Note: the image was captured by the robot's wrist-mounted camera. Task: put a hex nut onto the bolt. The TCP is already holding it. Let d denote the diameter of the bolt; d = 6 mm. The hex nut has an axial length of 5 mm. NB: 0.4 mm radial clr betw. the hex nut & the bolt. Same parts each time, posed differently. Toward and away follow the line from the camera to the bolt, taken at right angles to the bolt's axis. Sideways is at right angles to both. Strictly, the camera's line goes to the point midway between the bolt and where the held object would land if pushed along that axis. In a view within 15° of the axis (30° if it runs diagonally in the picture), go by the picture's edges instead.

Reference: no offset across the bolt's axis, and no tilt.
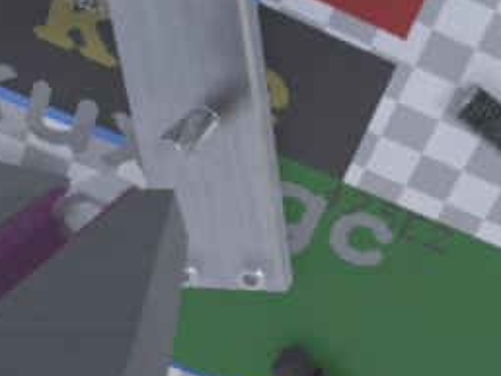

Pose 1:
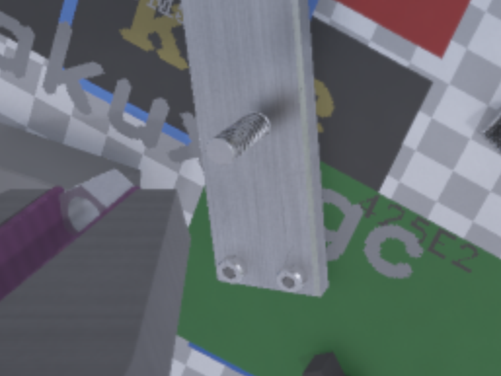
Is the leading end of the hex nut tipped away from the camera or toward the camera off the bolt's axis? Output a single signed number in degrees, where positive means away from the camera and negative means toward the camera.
-4
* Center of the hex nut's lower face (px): [119, 199]
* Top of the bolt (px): [219, 152]

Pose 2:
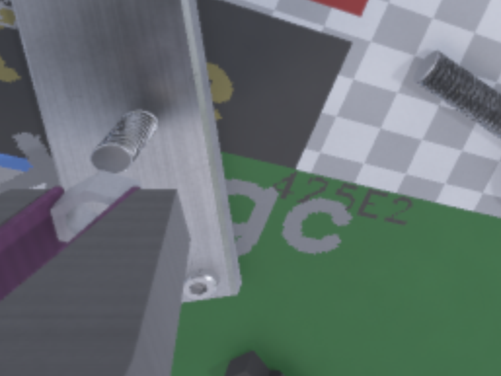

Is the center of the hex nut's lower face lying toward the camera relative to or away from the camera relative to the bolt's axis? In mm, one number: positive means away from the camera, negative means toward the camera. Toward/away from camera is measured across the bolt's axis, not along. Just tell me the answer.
1.1

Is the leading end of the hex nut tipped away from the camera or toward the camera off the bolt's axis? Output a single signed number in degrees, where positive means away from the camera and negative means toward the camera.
0
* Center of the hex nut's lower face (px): [109, 198]
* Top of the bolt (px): [111, 159]

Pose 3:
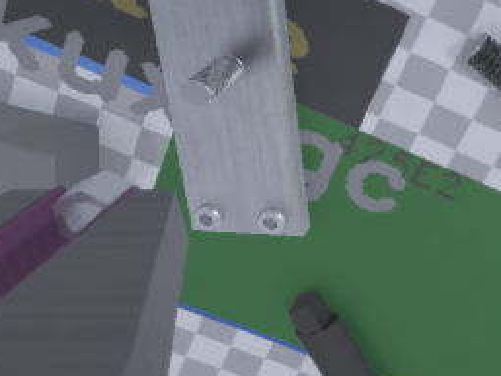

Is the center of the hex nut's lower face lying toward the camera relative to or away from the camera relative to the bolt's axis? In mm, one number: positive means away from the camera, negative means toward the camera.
4.2

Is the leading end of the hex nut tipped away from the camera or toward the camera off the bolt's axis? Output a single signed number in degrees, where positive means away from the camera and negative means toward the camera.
0
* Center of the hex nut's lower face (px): [114, 198]
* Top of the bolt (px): [195, 94]

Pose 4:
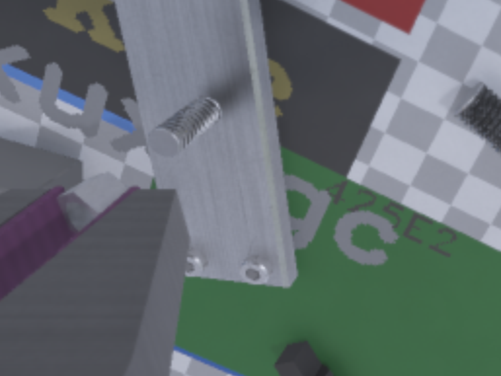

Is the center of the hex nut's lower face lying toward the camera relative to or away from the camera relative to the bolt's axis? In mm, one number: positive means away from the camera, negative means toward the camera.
2.3

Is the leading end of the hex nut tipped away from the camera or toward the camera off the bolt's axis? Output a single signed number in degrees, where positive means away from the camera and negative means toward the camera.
-12
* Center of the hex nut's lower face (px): [118, 198]
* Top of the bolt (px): [163, 143]

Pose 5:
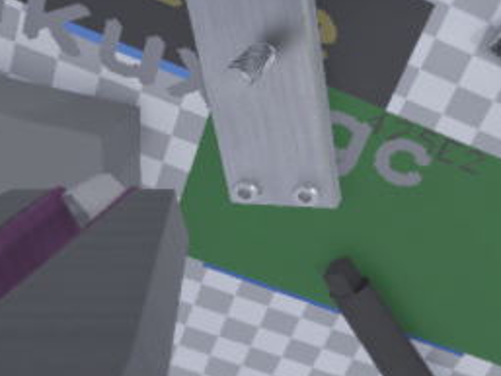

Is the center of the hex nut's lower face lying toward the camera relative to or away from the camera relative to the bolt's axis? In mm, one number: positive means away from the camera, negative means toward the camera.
4.2

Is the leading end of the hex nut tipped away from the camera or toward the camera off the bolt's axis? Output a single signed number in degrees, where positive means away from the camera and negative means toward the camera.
-22
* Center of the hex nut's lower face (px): [121, 198]
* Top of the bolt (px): [234, 81]

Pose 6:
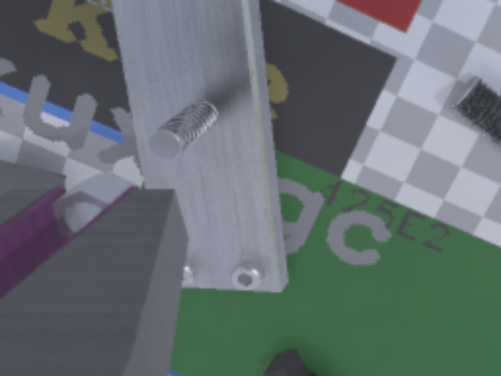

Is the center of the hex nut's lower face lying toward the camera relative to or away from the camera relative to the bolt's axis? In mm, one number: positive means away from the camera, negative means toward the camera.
1.3

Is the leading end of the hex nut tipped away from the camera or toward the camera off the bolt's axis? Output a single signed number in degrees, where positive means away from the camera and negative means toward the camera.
-1
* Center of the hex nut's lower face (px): [114, 198]
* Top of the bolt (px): [164, 144]

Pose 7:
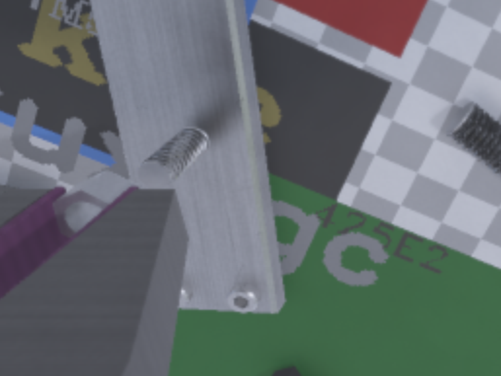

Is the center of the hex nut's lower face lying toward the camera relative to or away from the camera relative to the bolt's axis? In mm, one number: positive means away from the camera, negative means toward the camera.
-1.2

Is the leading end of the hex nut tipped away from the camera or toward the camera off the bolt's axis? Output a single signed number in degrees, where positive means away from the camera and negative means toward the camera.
0
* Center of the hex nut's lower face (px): [115, 198]
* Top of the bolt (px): [153, 176]
